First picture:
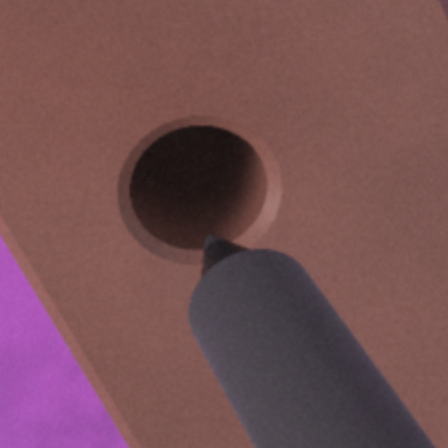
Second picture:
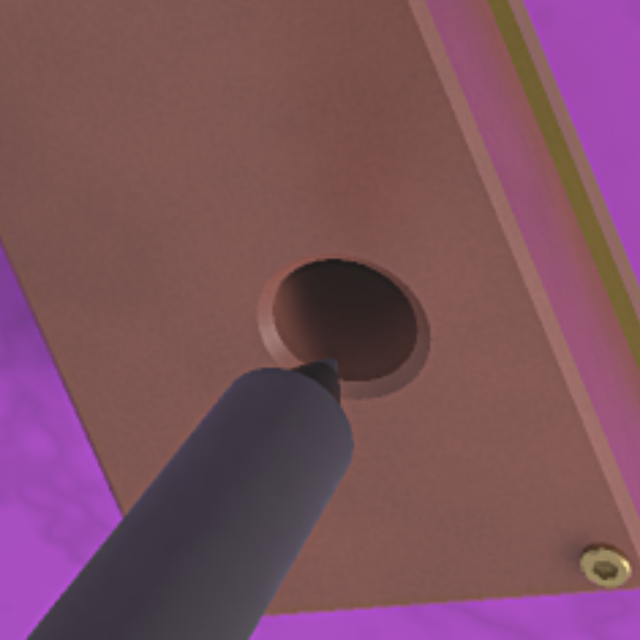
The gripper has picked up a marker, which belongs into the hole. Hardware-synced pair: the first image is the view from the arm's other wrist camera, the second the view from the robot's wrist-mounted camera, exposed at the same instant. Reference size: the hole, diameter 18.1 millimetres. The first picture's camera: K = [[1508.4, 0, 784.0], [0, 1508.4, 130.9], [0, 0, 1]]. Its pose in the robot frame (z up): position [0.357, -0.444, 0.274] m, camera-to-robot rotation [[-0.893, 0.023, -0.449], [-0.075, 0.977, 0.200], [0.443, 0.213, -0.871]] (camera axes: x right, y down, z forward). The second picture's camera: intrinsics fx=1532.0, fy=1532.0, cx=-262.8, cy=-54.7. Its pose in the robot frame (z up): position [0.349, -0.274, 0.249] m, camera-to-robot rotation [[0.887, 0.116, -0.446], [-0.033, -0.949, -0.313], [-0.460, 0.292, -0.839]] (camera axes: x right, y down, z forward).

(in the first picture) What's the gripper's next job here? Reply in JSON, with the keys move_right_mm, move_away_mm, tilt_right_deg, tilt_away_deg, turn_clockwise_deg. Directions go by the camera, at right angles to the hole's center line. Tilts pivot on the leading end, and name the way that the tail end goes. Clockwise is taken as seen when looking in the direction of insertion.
{"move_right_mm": 1.3, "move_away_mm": -2.8, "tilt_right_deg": -4, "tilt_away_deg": -9, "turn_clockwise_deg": 0}
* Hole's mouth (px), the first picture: (201, 191)
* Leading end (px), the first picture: (210, 240)
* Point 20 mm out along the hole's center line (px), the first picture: (217, 229)
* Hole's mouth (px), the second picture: (341, 327)
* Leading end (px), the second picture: (331, 363)
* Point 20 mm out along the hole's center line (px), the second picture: (320, 409)
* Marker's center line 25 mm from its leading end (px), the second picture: (273, 447)
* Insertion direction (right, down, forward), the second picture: [0.46, -0.29, 0.84]
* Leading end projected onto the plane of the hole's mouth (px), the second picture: (345, 307)
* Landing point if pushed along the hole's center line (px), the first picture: (199, 212)
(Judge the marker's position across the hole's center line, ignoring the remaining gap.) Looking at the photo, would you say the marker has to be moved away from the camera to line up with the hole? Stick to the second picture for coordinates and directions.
Yes
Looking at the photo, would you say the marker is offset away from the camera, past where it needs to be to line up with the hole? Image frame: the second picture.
No
